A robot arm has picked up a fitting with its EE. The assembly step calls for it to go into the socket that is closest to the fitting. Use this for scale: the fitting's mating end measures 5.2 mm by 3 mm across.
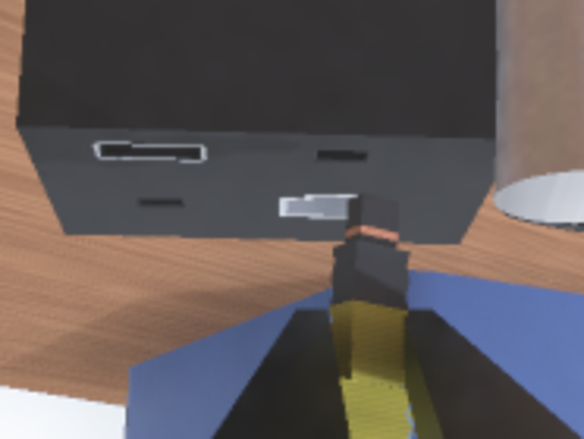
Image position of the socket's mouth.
(340, 156)
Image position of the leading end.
(373, 200)
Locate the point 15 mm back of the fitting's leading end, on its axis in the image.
(368, 326)
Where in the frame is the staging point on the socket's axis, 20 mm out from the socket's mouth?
(339, 317)
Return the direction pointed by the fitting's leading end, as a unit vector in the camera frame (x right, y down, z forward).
[0.06, -0.96, 0.28]
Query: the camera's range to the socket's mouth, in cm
17.6 cm
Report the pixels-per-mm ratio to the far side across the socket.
2.6
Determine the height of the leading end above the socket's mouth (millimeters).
7.2
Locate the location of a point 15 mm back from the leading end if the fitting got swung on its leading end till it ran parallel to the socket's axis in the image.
(372, 326)
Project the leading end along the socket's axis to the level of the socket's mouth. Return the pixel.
(373, 141)
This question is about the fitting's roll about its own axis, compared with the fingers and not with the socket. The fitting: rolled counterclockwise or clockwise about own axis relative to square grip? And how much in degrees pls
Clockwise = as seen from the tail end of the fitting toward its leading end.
Can't tell exactly from this view: somewhere between 41.0° clockwise and 8.0° clockwise. A closer look or another angle would help.
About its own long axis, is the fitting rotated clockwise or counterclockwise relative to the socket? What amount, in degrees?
Can't tell exactly from this view: probably between 38.0° clockwise and 5.0° clockwise. I'd look again from closer, or from another side.
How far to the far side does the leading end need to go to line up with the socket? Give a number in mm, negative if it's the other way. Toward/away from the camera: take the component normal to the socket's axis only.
5.6
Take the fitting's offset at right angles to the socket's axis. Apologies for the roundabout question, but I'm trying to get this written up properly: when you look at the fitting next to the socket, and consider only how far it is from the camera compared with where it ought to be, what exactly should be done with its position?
Move it farther from the camera
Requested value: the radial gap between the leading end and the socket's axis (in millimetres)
6.8
